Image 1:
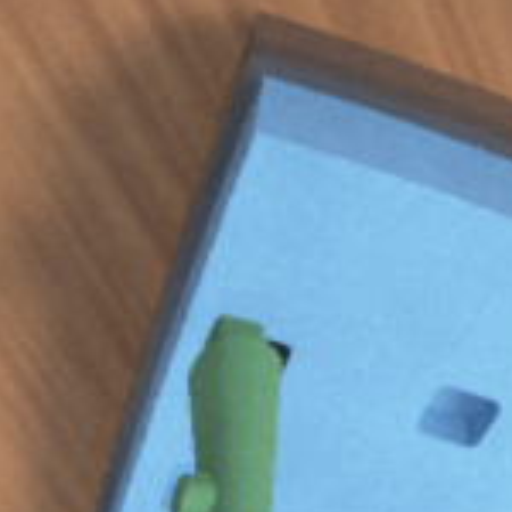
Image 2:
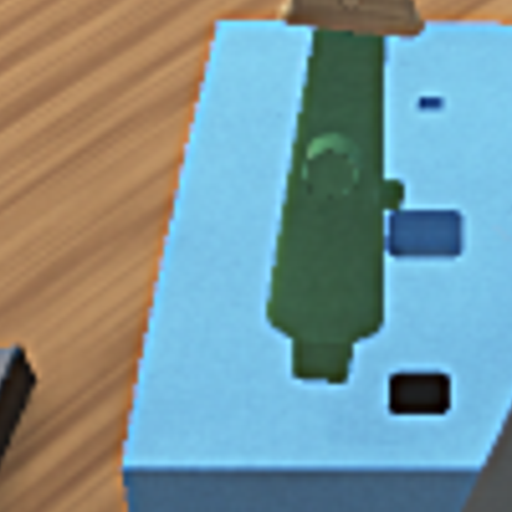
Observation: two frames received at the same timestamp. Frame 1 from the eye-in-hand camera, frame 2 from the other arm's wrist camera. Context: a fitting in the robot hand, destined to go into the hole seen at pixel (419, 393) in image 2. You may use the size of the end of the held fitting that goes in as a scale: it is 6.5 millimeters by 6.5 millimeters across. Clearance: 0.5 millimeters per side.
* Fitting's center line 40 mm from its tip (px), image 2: (349, 34)
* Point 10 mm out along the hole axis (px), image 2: (419, 329)
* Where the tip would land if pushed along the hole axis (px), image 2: (325, 431)
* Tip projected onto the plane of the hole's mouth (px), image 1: (240, 288)

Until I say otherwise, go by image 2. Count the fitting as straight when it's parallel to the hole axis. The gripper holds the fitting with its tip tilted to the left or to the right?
The tip is tilted to the left.

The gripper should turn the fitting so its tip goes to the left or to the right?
So the tip goes to the right.

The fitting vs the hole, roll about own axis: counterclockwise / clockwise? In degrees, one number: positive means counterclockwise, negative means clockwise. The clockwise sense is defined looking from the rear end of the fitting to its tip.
-4

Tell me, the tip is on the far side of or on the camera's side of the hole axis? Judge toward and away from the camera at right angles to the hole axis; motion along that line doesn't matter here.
Camera's side

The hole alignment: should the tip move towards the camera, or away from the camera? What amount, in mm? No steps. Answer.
Away, 5.9 mm

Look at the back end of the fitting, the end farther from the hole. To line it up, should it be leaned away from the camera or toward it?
Toward it
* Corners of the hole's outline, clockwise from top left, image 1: (244, 332), (295, 346), (278, 383), (229, 369)

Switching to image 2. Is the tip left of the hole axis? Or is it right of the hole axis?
Left

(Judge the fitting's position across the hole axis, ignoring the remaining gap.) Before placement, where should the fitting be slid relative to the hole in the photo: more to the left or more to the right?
It should be slid more to the right.
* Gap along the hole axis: 10.3 mm

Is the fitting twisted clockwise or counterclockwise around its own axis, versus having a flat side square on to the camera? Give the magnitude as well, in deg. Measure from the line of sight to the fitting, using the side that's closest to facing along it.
Can't tell exactly from this view: probably between 16° clockwise and 16° counterclockwise. A closer look or another angle would help.
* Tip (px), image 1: (234, 335)
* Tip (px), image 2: (322, 365)
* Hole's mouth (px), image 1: (261, 358)
